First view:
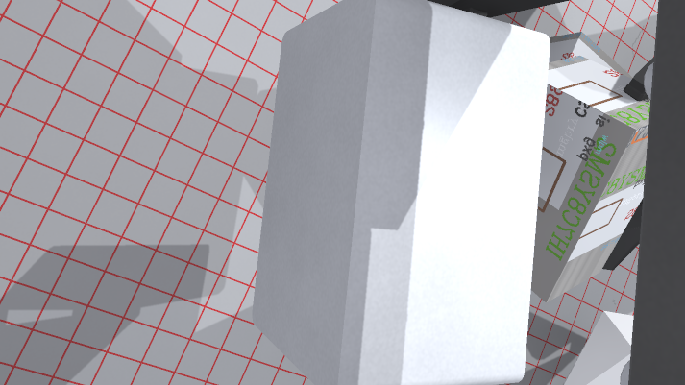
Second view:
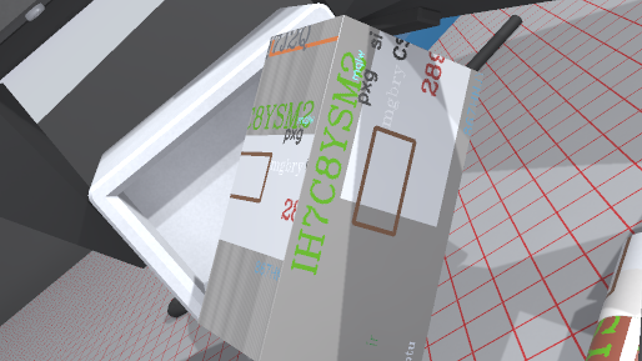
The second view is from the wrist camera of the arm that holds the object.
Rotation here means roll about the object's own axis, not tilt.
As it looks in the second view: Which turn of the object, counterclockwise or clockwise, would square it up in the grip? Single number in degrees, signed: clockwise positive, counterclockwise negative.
-9
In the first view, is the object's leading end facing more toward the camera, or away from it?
Toward
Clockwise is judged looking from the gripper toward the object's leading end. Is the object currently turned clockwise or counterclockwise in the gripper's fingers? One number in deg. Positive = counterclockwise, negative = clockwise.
-9
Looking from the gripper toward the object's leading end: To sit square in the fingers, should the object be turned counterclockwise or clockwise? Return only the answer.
Counterclockwise
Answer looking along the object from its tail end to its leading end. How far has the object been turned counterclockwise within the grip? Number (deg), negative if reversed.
-9
